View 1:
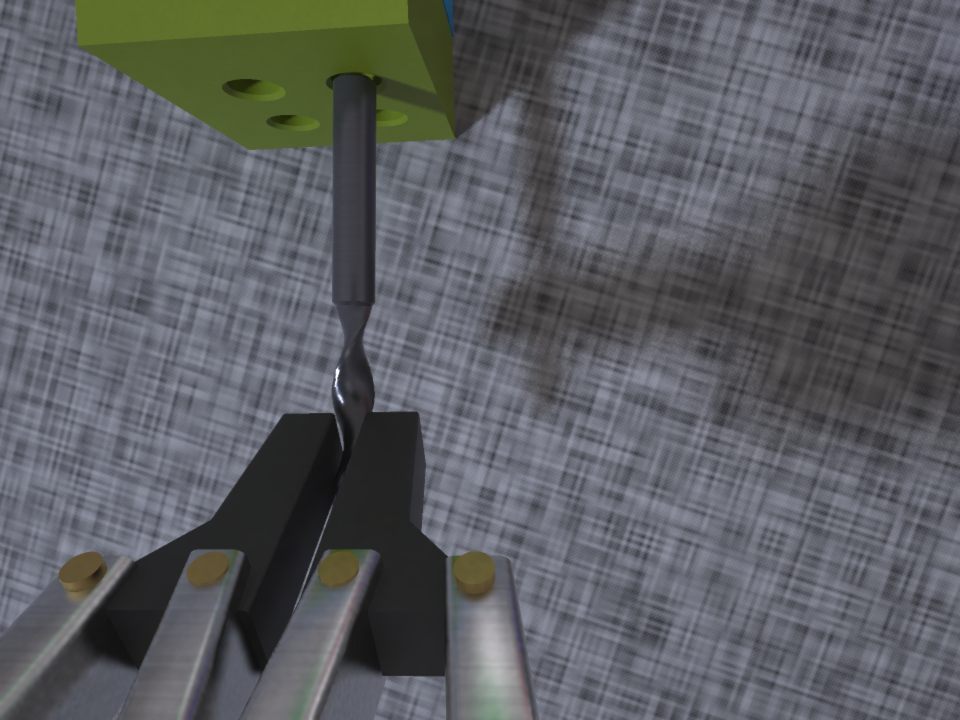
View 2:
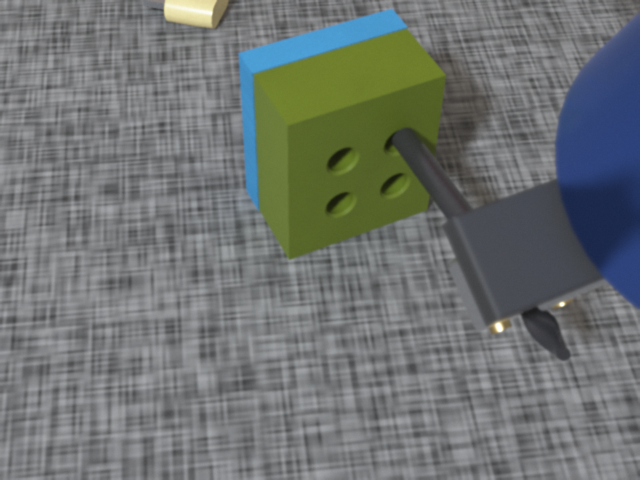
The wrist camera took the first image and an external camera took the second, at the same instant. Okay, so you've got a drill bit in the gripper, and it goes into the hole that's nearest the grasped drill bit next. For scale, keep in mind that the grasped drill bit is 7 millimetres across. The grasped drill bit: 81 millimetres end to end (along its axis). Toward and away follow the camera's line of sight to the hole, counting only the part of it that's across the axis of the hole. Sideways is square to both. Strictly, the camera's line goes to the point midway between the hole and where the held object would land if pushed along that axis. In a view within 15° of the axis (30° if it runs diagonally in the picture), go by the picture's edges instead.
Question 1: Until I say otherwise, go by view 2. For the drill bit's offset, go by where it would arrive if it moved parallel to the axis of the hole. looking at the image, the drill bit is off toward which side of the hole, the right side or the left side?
the right side
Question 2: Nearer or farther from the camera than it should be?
nearer
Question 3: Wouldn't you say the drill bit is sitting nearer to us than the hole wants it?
Yes
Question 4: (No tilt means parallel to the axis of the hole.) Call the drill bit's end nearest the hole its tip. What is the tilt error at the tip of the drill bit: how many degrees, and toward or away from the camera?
3° away from the camera
